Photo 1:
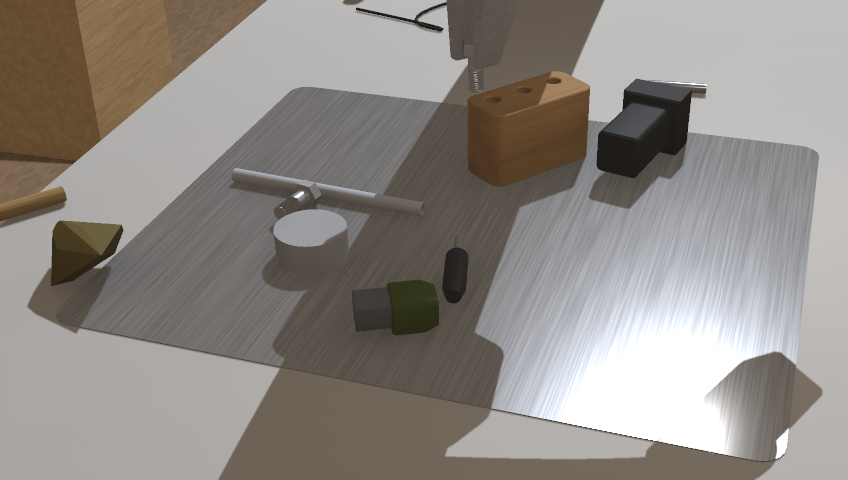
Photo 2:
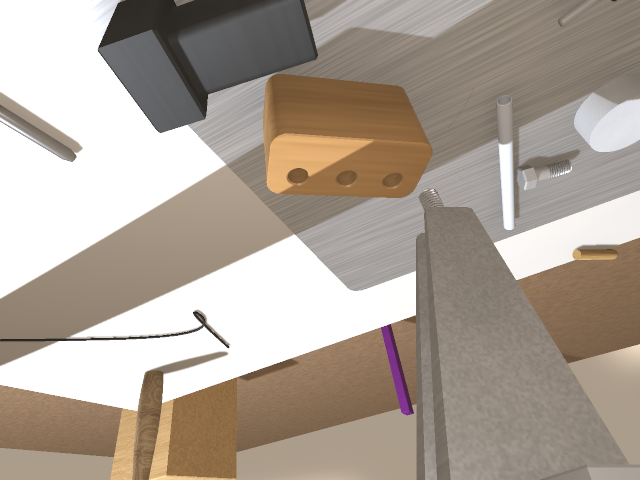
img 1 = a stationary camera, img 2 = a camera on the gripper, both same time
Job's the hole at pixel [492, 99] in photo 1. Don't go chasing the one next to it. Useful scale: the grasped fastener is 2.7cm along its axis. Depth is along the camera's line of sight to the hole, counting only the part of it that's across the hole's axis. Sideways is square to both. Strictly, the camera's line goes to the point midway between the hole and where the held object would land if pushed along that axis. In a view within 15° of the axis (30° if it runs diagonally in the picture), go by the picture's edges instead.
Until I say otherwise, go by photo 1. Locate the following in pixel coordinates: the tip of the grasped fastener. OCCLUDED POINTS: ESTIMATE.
[476, 89]
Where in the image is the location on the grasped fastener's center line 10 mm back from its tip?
[475, 71]
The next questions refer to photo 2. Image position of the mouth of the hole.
[392, 181]
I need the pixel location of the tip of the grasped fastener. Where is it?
[427, 194]
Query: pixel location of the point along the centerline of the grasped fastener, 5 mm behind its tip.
[431, 203]
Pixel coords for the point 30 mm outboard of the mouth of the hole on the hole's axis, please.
[412, 236]
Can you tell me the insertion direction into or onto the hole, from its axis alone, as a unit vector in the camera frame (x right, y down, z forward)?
[-0.13, -0.79, 0.60]
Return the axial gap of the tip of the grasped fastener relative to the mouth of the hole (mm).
9.2 mm
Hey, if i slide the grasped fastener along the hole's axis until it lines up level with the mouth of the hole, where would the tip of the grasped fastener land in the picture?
[421, 179]
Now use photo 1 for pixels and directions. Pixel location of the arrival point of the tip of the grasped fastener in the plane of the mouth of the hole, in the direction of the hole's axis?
[476, 106]
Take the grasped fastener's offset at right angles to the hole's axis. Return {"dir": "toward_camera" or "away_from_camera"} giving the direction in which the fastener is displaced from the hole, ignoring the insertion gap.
{"dir": "toward_camera"}
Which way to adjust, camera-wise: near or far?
Far.
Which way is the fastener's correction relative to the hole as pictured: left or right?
Right
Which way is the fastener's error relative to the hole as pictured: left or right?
Left
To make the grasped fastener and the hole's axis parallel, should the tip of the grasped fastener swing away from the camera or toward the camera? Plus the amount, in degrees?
toward, 2°
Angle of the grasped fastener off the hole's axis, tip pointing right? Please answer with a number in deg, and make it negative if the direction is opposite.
0
